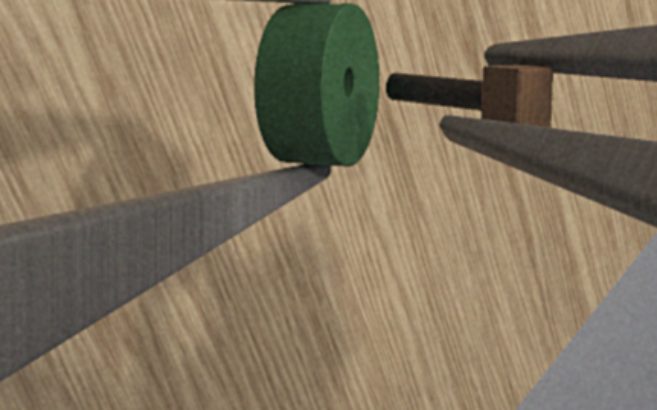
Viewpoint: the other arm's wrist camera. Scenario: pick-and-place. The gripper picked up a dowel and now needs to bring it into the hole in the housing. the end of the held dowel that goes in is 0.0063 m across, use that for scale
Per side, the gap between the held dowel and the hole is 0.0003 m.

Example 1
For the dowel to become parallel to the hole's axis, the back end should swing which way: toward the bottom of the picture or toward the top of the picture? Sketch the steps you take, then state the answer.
Tip at (394, 86)
30 mm back along its center line: (512, 99)
If it were straight, that would be at (532, 89)
The difference has a component of 9.4 px toward the bottom of the picture
At about 4.95 px/mm, that's 9.4 / 4.95 = 1.9 mm
Its back end leans asin(1.9 / 30) = 4° that way, so its tip points toward the top of the picture
Final answer: Up

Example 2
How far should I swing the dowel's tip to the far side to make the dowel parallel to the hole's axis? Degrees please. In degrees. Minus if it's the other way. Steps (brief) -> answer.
If it were straight, the dowel would be seen about 72° from end-on
It's seen about 51° from end-on
Its back end leans 72 - 51 = 21° to the near side, so its tip points to the far side
Final answer: -21

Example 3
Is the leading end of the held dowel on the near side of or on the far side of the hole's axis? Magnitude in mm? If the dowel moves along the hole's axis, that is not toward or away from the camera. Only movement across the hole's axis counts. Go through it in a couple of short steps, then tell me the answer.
Tip at (394, 86), hole at (349, 82)
Gap along the axis ≈ 10.1 mm
Pushed straight in, it lands at (351, 85)
Its miss has a component of 2.3 px to the far side
Scale that way ≈ 1.57 px/mm
Offset = 2.3 / 1.57 = 1.5 mm
Final answer: 1.5 mm to the far side

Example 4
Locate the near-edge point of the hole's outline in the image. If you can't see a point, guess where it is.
(344, 82)

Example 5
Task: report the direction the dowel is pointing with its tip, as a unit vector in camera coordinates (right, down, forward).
[-0.72, -0.04, 0.69]

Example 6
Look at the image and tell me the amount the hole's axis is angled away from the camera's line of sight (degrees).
69

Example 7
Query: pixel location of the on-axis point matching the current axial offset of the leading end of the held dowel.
(392, 83)
